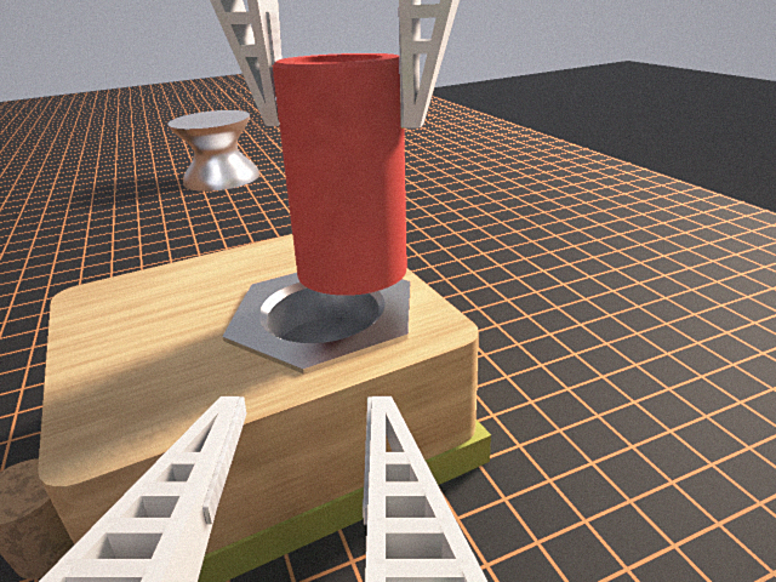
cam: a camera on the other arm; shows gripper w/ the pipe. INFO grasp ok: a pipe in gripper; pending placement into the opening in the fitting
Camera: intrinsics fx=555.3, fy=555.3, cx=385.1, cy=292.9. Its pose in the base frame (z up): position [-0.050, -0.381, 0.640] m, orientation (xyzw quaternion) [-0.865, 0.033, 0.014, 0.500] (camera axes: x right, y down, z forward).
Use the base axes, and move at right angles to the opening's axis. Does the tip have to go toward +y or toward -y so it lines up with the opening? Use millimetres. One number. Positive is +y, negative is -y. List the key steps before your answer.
Move to the right ≈ -10.8 mm, along [1.00, 0.09, 0.00]
Move further from the camera ≈ -1.6 mm, along [-0.09, 1.00, 0.00]
y: -10.8 × 0.09 + -1.6 × 1.0 = -2.6 mm
=> -2.6

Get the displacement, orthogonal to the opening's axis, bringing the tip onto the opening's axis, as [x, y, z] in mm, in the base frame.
[-10.7, -2.6, 0.0]

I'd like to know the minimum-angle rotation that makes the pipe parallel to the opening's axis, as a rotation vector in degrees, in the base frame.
[3, -1, 0]

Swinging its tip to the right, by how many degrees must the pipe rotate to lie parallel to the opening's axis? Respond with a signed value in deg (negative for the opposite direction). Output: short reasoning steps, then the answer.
Tip at [352, 270]
50 mm back along its center line: [341, 106]
If it were straight, that would be at [336, 108]
The difference has a component of 5.3 px to the right
At about 3.63 px/mm, that's 5.3 / 3.63 = 1.5 mm
Its top leans asin(1.5 / 50) = 2° that way, so its tip points to the left
=> 2

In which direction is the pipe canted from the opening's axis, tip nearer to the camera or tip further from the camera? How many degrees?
3 deg nearer

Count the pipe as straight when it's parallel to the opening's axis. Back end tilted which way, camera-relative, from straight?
Away from the camera.

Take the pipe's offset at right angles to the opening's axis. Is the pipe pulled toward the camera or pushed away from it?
pushed

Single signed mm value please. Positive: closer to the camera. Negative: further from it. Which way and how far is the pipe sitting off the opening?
-1.6

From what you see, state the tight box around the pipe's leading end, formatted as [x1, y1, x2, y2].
[297, 249, 406, 295]

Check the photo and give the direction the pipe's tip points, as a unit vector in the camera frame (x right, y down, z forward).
[0.03, 0.89, 0.46]

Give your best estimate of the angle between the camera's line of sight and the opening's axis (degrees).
59

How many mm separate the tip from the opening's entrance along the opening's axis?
11.3 mm

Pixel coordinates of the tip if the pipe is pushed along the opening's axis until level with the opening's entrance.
[355, 300]

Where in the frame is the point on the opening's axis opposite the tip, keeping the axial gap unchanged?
[318, 276]
